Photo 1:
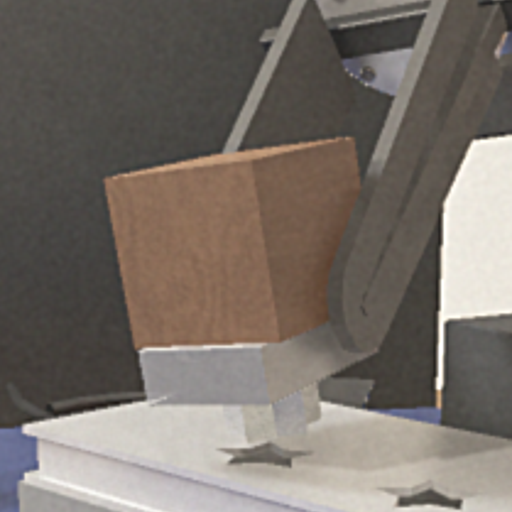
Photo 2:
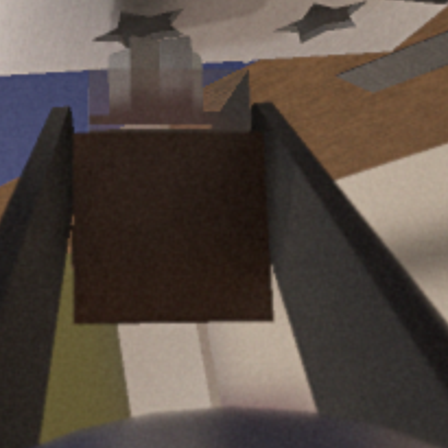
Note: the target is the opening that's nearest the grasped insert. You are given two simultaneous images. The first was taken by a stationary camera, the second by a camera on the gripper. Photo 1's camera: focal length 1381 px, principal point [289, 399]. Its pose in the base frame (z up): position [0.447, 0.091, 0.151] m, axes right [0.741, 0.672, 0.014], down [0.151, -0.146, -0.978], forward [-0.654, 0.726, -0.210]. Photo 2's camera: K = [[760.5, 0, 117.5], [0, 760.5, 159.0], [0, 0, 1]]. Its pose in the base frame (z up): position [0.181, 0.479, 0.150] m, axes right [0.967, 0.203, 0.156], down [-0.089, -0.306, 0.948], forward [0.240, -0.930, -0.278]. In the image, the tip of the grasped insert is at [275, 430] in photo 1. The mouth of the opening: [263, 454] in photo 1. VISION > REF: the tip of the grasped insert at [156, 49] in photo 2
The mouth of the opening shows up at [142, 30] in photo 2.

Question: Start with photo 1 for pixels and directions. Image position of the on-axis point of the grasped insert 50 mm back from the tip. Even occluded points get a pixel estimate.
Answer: [240, 216]
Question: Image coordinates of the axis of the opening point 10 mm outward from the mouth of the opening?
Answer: [264, 412]
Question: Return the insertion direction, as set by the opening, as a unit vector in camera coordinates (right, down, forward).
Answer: [-0.01, 0.98, 0.21]
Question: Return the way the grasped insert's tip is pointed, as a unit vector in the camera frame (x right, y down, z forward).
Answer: [0.15, 0.96, 0.21]
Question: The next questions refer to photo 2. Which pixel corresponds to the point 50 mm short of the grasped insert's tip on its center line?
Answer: [161, 261]
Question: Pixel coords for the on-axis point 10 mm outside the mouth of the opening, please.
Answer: [149, 68]
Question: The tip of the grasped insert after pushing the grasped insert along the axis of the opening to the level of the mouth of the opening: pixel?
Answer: [152, 26]
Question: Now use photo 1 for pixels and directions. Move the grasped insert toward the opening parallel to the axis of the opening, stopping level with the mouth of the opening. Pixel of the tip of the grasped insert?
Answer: [275, 455]
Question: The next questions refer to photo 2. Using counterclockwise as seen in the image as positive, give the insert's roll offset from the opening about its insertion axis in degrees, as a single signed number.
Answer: 10
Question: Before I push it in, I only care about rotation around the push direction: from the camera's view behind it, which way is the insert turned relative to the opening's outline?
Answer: Counterclockwise
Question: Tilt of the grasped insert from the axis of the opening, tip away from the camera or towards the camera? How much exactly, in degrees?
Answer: towards, 4°
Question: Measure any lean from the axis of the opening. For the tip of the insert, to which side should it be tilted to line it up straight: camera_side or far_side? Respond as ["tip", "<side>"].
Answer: ["tip", "far_side"]
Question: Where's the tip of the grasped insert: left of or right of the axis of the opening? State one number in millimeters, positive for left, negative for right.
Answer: -2.5
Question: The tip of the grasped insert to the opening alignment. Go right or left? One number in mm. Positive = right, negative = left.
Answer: -2.5
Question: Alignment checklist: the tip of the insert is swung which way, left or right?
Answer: right
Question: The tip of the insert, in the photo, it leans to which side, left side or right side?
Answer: right
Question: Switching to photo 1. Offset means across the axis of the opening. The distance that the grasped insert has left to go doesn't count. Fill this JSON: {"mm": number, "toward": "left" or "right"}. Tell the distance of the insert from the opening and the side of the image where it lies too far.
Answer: {"mm": 2.7, "toward": "right"}
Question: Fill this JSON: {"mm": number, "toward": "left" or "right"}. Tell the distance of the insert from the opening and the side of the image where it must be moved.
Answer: {"mm": 2.7, "toward": "left"}
